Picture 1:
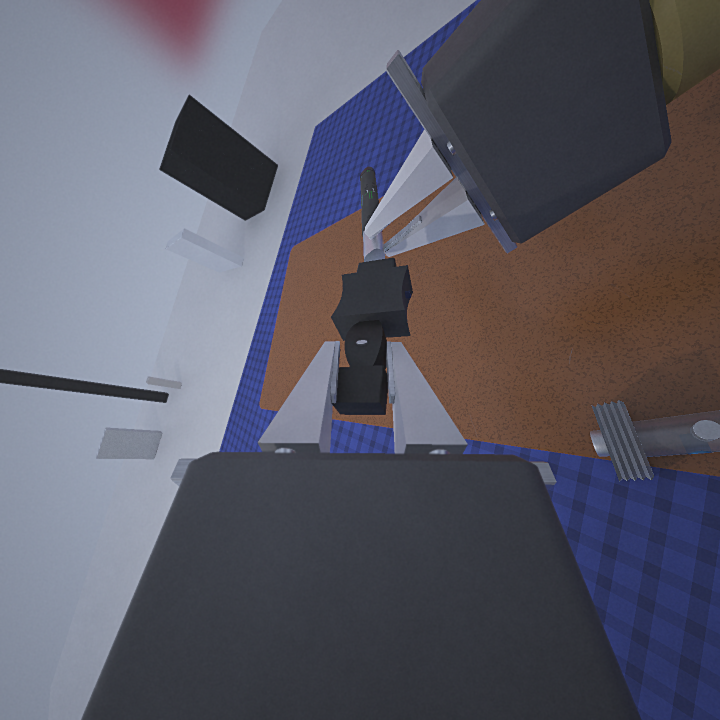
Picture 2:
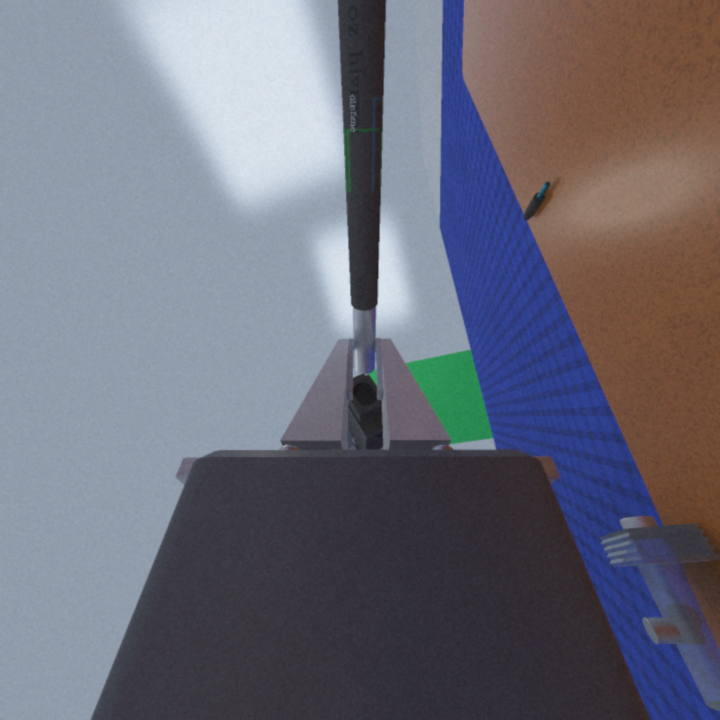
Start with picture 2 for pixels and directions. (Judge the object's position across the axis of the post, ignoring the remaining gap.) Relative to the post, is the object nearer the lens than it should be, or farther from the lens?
Nearer
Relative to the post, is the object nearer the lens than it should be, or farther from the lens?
Nearer
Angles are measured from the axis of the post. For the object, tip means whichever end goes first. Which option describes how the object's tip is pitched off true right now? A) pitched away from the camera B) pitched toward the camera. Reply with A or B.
B
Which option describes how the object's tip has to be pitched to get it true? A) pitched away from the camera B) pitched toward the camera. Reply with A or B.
A
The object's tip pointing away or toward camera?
toward
